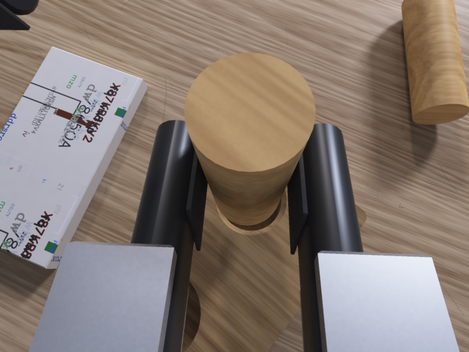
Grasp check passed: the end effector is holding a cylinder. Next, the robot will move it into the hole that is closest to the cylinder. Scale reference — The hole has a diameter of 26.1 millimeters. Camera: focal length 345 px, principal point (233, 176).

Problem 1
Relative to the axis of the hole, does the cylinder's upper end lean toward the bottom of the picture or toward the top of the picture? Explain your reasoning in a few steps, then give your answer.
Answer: Tip at (247, 192)
50 mm back along its center line: (248, 145)
If it were straight, that would be at (251, 150)
The difference has a component of 5.7 px toward the top of the picture
At about 3.88 px/mm, that's 5.7 / 3.88 = 1.5 mm
Its upper end leans asin(1.5 / 50) = 2° that way, so its tip points toward the bottom of the picture
Answer: Up

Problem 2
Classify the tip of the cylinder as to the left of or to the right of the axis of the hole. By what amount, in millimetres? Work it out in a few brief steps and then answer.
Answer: Tip at (247, 192), hole at (251, 199)
Gap along the axis ≈ 14.0 mm
Pushed straight in, it lands at (246, 199)
Its miss has a component of 4.9 px to the left
Scale that way ≈ 2.36 px/mm
Offset = 4.9 / 2.36 = 2.1 mm
Answer: 2.1 mm left

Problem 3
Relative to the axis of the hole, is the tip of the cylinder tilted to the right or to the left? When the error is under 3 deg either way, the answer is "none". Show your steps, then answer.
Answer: Tip at (247, 192)
50 mm back along its center line: (248, 145)
If it were straight, that would be at (251, 150)
The difference has a component of 3.4 px to the left
At about 4.09 px/mm, that's 3.4 / 4.09 = 0.8 mm
Its upper end leans asin(0.8 / 50) = 1° that way, so its tip points to the right
Answer: none
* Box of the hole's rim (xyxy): [220, 169, 281, 230]
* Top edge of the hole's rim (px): (250, 169)
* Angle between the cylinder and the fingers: 71 deg
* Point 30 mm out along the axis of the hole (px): (254, 183)
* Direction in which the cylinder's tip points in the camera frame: [0.03, 0.28, 0.96]
